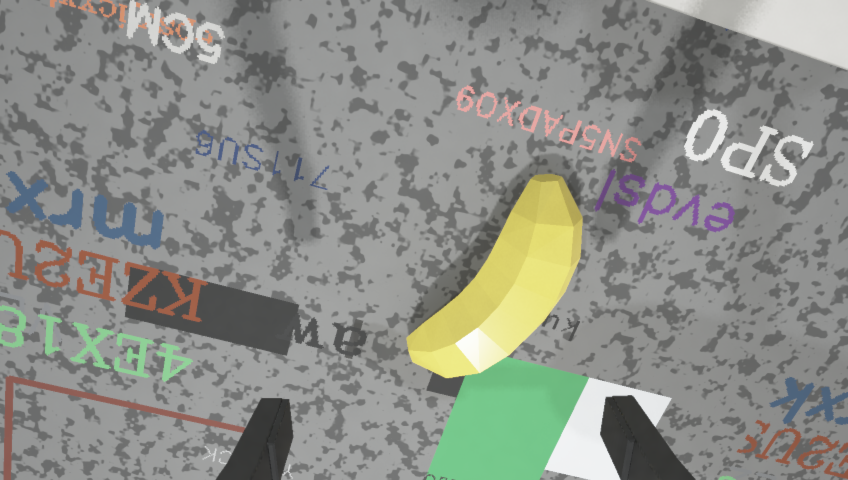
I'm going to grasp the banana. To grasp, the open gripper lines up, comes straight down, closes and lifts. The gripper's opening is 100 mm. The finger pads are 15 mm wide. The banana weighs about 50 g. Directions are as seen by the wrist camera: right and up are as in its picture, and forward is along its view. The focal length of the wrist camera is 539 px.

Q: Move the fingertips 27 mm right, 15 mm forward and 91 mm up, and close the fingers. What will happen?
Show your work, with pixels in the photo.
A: Open fingertips: (378, 143) and (663, 143)
Their height above the table: 13 mm
Way in: clear.
Between the pads: nothing. They close 10 mm to the side of it.
Answer: The fingers miss it, and close on air.
